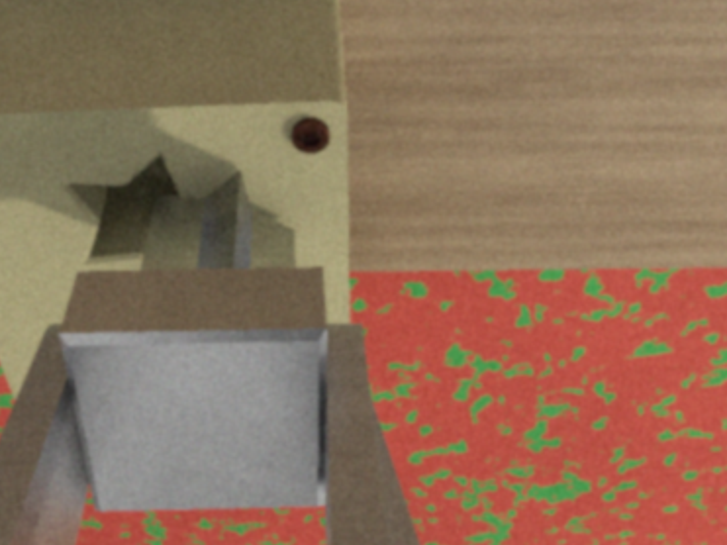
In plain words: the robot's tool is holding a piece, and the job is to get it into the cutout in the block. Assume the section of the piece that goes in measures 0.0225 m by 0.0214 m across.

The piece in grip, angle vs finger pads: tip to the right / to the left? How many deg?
1.5 degrees left
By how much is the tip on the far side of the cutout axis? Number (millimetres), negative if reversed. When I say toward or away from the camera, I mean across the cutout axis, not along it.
-2.4
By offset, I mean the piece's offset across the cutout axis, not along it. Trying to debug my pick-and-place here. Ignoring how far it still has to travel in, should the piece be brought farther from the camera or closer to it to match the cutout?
Farther
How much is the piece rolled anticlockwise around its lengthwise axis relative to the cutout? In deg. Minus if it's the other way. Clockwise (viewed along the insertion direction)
-2.2
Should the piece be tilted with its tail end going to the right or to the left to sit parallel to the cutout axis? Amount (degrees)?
0.7 degrees right
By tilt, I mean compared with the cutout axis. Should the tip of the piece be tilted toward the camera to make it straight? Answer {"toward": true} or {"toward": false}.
{"toward": true}
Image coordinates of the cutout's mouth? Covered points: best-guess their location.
(146, 222)
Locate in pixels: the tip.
(220, 231)
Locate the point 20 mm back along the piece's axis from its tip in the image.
(213, 309)
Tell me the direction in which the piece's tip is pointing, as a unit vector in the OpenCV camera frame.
[-0.03, -0.57, 0.82]
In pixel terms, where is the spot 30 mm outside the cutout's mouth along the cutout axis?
(120, 367)
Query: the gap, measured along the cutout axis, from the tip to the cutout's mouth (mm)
2.4
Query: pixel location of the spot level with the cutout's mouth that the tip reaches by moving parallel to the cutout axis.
(221, 221)
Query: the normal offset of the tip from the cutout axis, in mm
12.1
